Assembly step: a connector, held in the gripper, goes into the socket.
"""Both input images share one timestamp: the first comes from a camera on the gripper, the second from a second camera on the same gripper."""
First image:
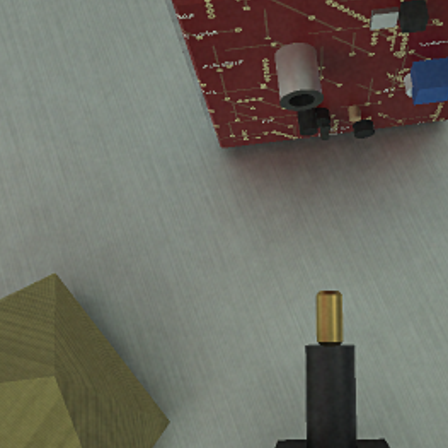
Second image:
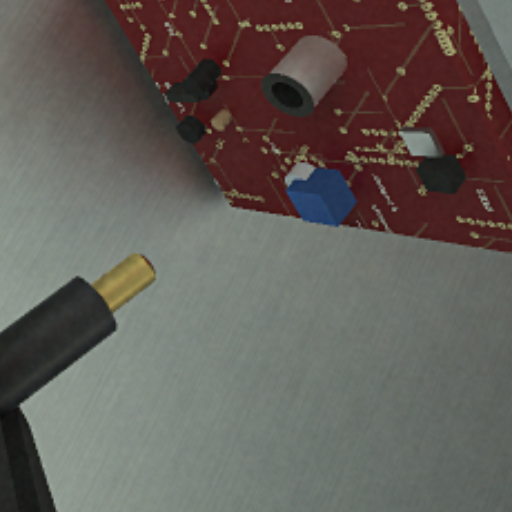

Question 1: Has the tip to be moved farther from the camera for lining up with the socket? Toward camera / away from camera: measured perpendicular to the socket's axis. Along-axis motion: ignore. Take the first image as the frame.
yes
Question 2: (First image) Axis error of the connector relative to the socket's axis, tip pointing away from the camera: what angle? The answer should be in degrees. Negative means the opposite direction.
-8
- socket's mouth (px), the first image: (301, 100)
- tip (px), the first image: (329, 290)
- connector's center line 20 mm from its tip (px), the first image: (330, 391)
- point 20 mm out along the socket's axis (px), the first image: (313, 182)
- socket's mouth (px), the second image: (287, 95)
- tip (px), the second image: (147, 264)
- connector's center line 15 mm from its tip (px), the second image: (75, 318)
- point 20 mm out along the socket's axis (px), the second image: (225, 166)
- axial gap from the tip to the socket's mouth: 0.0445 m
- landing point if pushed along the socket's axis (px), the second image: (293, 95)
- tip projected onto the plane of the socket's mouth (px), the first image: (301, 97)
